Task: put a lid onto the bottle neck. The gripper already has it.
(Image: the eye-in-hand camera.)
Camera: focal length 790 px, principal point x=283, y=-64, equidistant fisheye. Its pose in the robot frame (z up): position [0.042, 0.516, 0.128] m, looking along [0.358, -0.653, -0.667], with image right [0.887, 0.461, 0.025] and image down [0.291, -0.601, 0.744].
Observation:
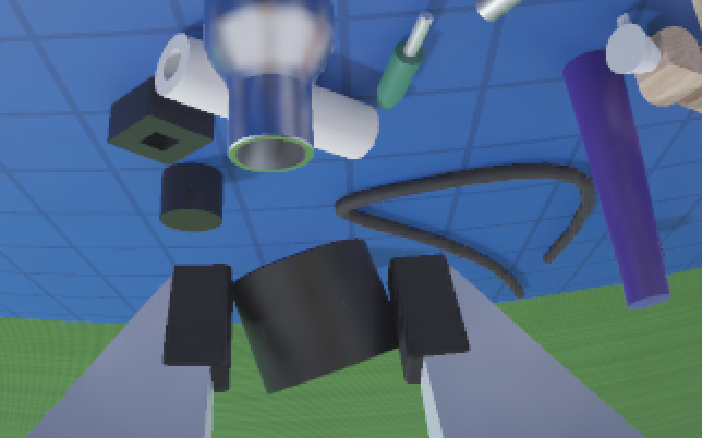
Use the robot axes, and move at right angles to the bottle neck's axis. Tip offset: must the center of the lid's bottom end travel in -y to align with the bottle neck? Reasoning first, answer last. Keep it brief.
Move right ≈ -4.2 mm, along [0.88, 0.47, 0.00]
Move away from the camera ≈ 15.1 mm, along [0.47, -0.88, 0.00]
y: -4.2 × 0.47 + 15.1 × -0.88 = -15.3 mm
Answer: Yes
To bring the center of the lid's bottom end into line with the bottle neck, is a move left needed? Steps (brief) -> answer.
Leading end at x=297, y=264, bottle neck at x=271, y=155
Gap along the axis ≈ 28.1 mm
Pushed straight on, it lands at x=292, y=118
Its miss has a component of 22.1 px right
Scale that way ≈ 5.27 px/mm
Offset = 22.1 / 5.27 = 4.2 mm
Answer: Yes
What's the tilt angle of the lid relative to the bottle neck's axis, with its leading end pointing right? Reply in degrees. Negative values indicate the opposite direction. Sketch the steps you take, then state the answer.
Leading end at x=297, y=264
10 mm back along its center line: x=318, y=320
If it were straight, that would be at x=299, y=322
The difference has a component of 19.1 px right
At about 6.24 px/mm, that's 19.1 / 6.24 = 3.1 mm
Its back end leans asin(3.1 / 10) = 18° that way, so its leading end points left
Answer: -18
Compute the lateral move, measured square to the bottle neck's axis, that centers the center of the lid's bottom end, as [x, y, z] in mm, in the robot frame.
[3.4, -15.3, 0.0]
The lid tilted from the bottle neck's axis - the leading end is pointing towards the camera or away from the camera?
Towards
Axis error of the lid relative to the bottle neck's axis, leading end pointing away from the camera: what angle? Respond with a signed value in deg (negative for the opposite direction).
-9
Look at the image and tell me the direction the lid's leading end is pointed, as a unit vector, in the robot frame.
[-0.34, -0.02, -0.94]
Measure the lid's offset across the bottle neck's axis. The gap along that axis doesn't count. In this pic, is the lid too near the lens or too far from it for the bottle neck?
Too near
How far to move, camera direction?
15.1 mm away from the camera.
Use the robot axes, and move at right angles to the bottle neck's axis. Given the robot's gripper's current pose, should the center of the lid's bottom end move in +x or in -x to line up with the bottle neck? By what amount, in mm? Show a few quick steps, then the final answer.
Move right ≈ -4.2 mm, along [0.88, 0.47, 0.00]
Move away from the camera ≈ 15.1 mm, along [0.47, -0.88, 0.00]
x: -4.2 × 0.88 + 15.1 × 0.47 = 3.4 mm
Answer: +x, 3.4 mm
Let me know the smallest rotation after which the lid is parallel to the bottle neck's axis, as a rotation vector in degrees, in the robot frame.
[1, -20, 0]
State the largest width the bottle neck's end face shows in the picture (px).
87 px
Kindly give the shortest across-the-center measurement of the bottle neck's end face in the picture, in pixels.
38 px
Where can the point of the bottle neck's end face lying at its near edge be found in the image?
x=270, y=135
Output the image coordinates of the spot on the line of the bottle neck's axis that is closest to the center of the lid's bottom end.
x=273, y=290
